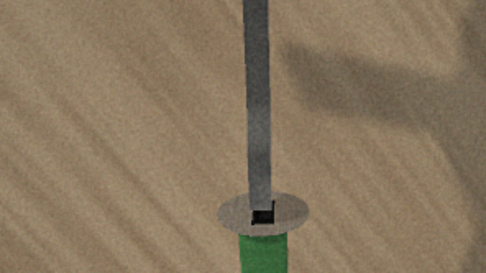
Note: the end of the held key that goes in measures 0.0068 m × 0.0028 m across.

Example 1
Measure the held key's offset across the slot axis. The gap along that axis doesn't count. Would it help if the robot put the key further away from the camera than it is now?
Yes
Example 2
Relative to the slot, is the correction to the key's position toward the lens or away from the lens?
Away from the lens
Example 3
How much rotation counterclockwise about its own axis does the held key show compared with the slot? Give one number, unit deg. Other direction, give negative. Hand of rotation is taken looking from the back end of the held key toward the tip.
0
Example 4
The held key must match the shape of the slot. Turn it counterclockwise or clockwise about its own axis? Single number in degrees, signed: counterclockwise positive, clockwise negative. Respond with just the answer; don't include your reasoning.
0
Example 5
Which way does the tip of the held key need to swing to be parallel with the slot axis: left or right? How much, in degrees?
1° right
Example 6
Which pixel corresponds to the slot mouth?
[263, 212]
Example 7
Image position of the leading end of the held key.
[261, 207]
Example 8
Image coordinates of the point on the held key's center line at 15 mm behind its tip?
[258, 96]
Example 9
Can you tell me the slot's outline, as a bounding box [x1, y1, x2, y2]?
[251, 200, 274, 225]
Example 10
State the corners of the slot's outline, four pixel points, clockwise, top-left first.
[253, 200], [274, 200], [273, 224], [251, 225]
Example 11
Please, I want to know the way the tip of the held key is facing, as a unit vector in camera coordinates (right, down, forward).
[-0.01, 0.86, 0.51]
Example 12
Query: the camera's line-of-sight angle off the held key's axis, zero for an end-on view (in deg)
62
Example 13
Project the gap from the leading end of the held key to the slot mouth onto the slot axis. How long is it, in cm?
0.25 cm
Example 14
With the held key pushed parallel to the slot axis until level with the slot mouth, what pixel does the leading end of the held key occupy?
[262, 223]
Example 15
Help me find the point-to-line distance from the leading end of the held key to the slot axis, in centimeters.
0.31
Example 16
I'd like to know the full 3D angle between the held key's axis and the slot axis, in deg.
1
